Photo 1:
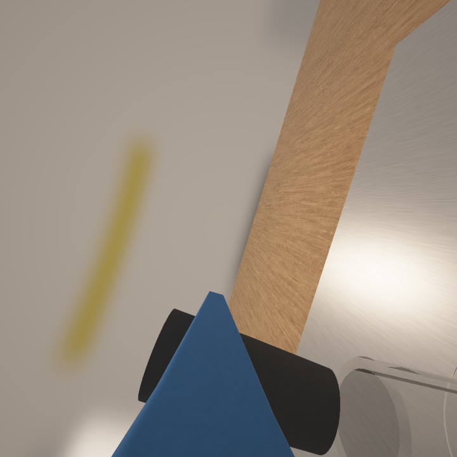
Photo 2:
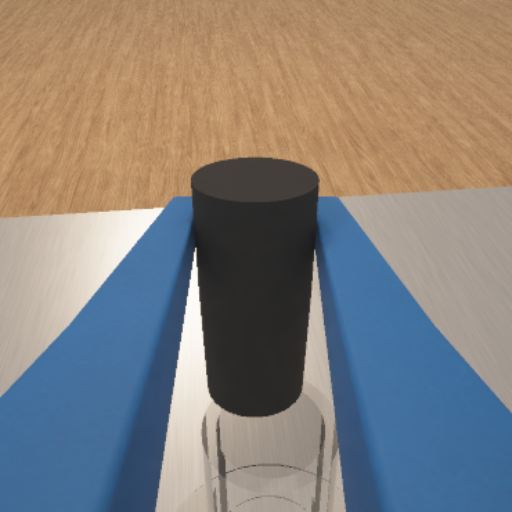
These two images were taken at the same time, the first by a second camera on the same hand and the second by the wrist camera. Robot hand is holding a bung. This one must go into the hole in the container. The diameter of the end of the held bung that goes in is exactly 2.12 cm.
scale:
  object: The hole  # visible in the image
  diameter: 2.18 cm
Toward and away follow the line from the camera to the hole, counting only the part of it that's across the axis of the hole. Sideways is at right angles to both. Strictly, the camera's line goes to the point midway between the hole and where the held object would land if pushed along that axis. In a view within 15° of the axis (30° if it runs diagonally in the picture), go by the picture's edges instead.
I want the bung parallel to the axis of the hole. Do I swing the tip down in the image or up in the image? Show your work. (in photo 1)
Tip at (321, 407)
30 mm back along its center line: (209, 368)
If it were straight, that would be at (207, 383)
The difference has a component of 15.3 px up in the image
At about 4.61 px/mm, that's 15.3 / 4.61 = 3.3 mm
Its rear end leans asin(3.3 / 30) = 6° that way, so its tip points down in the image
Answer: up
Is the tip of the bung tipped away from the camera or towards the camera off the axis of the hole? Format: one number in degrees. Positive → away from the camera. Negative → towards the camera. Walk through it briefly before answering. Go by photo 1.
If it were straight, the bung would be seen about 59° from end-on
It's seen about 67° from end-on
Its rear end leans 67 - 59 = 8° away from the camera, so its tip points towards the camera
Answer: -8
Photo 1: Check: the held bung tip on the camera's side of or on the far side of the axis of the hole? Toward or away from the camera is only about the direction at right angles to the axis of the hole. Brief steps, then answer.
Photo 1: tip at (321, 407), hole at (363, 419)
Photo 2: tip at (255, 382), hole at (270, 426)
Let g be the gap along the axis, d the offset away from photo 1's camera, and s the offset downward in photo 1
s ≈ -0.5 mm
In photo 1 it looks 9.3 mm out along the axis: 0.8 g + 0.6 d = 9.3
In photo 2 it looks -3.2 mm across the axis (right is positive): -0.68 d - 0.74 s = -3.2
Solving: g = 7.7 mm, d = 5.2 mm
Answer: far side
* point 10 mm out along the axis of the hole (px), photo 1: (324, 411)
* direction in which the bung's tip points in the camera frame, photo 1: [0.95, 0.31, -0.04]
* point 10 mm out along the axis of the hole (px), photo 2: (271, 392)
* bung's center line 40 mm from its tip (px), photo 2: (255, 197)
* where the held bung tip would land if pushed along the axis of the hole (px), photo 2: (255, 408)
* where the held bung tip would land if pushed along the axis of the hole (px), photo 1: (349, 413)
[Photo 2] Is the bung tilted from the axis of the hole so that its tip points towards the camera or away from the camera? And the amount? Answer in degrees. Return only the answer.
towards, 9 deg
